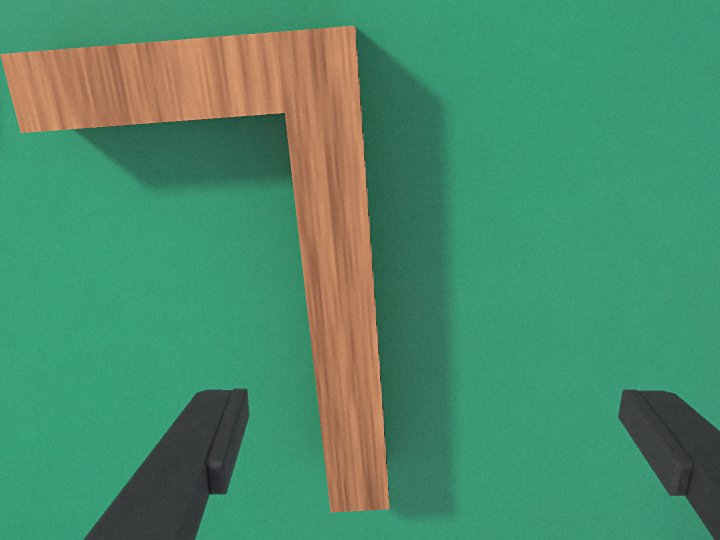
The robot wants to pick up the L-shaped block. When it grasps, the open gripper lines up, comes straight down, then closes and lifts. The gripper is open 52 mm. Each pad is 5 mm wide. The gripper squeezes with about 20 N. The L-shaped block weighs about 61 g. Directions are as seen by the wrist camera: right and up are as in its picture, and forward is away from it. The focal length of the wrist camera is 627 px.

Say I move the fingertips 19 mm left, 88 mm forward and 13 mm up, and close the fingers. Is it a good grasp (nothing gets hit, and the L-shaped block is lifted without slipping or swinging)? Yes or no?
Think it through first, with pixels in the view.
Open fingertips: (238, 289) and (422, 289)
Their height above the table: 26 mm
Way in: clear.
Between the pads: nothing. They close 2 mm short of it.
Answer: No

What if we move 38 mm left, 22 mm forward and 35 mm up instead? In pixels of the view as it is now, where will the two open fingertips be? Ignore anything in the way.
(54, 174) and (349, 174)

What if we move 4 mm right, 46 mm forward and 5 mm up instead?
(307, 331) and (551, 332)

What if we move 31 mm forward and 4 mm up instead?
(277, 344) and (551, 344)

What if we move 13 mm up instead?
(249, 305) and (619, 306)
